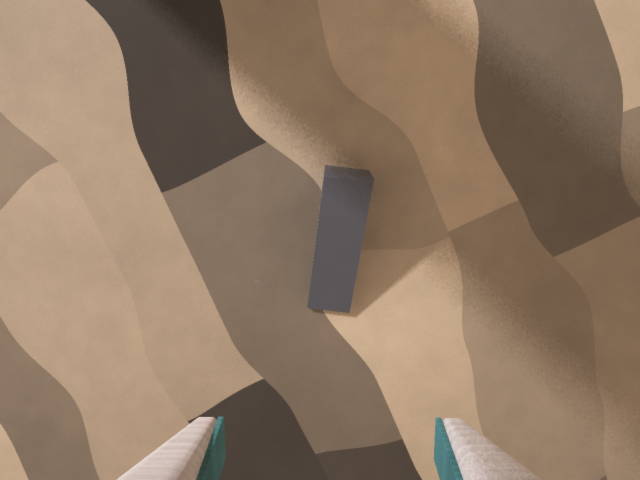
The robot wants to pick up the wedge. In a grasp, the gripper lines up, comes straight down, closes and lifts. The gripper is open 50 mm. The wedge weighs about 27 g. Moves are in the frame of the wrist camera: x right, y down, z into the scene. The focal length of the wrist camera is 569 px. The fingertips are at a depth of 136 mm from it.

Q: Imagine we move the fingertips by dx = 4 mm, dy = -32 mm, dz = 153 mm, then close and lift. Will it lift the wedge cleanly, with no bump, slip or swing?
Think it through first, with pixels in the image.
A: Open fingertips: (283, 270) and (382, 270)
Their height above the table: 9 mm
Way in: clear.
The fingers overlap it by 6 mm from their tips.
Width at the pads: 23 mm
Once gripped, the pads press on it about 5° from head-on.
Weight: about 27 g
Center of mass: (340, 224), 24 mm horizontally from the middle of where it's gripped
The pads can hold that.
Answer: Yes
